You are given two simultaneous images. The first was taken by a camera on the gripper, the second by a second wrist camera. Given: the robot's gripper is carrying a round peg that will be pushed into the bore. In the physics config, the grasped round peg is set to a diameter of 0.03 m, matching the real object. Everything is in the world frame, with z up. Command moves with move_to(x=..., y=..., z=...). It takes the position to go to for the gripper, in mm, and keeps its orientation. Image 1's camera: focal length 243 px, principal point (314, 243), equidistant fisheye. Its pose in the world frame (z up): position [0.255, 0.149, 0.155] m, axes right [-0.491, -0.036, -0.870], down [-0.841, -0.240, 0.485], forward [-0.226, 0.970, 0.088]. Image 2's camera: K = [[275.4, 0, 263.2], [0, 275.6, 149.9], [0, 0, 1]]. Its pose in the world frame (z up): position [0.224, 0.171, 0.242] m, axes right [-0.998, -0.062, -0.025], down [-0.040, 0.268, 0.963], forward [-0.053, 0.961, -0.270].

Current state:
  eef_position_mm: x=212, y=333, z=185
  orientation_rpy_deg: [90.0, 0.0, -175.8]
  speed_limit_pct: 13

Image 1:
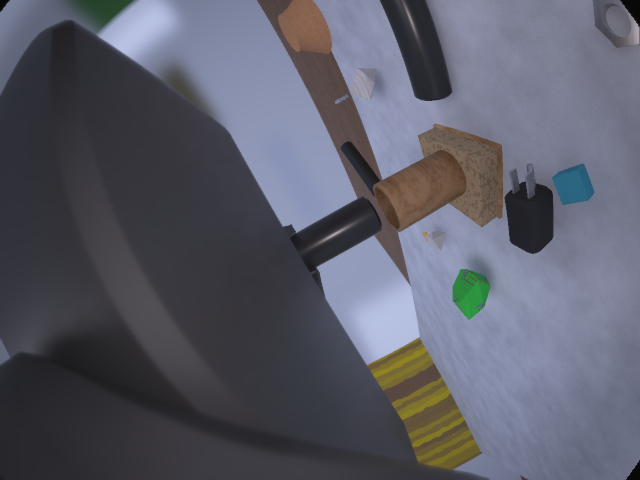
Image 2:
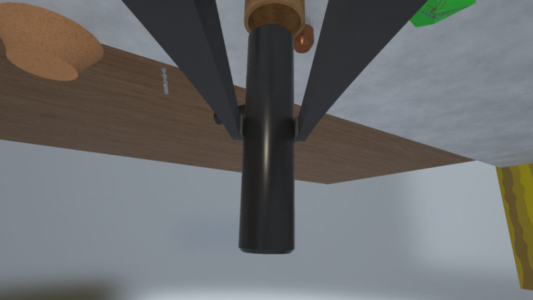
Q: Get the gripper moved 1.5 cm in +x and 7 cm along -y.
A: move_to(x=227, y=263, z=185)
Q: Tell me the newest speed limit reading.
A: 13%
